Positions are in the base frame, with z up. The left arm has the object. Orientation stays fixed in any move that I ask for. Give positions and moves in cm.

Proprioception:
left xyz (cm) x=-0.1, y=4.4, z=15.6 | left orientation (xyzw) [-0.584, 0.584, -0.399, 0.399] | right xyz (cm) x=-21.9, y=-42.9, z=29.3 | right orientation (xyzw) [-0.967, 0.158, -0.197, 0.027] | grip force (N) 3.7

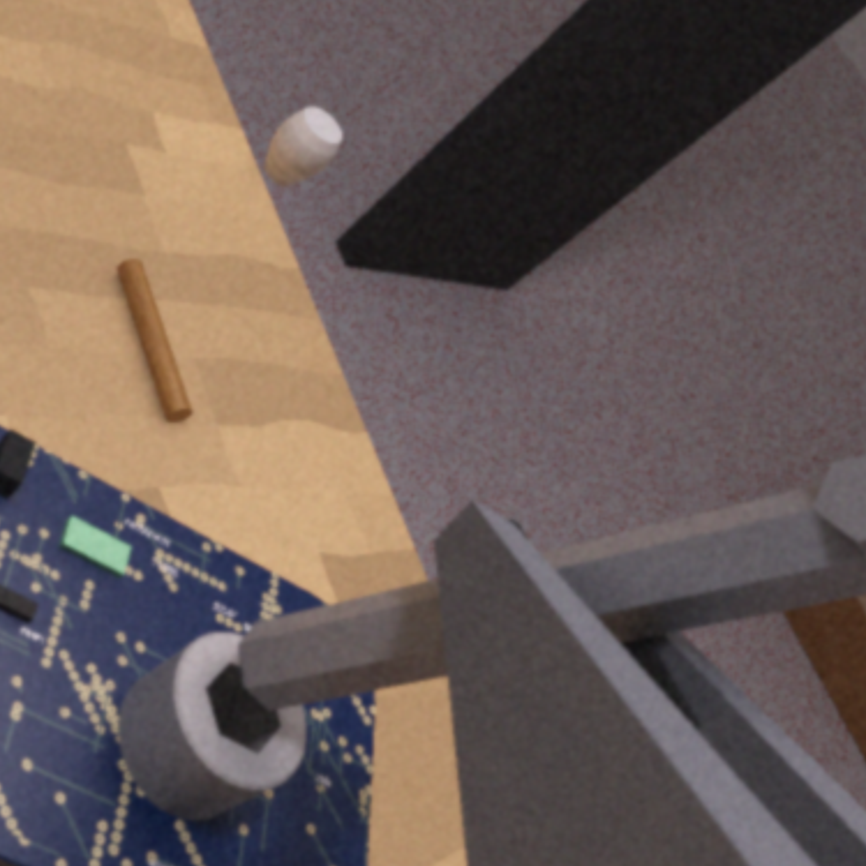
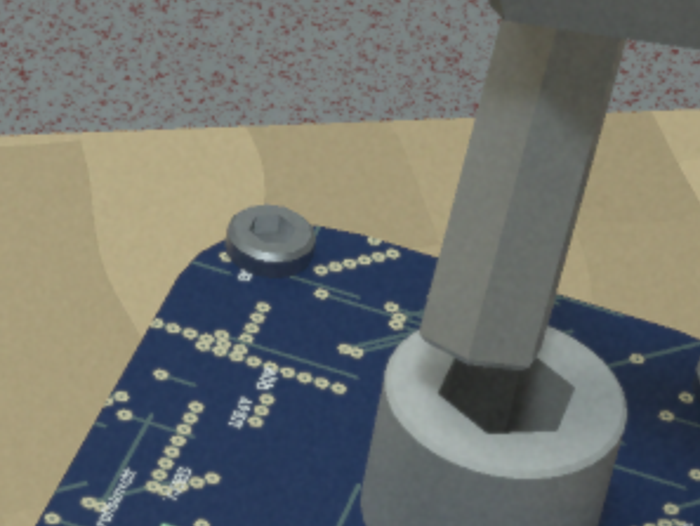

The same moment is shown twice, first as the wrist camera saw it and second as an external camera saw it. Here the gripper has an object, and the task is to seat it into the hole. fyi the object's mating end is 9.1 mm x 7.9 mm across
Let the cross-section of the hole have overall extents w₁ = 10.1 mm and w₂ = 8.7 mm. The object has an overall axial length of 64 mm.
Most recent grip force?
3.7 N
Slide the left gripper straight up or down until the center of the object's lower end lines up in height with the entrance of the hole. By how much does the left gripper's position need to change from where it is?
x=0.0, y=0.0, z=-0.4
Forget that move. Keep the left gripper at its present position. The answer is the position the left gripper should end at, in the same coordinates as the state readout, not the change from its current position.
x=-0.1, y=4.4, z=15.6
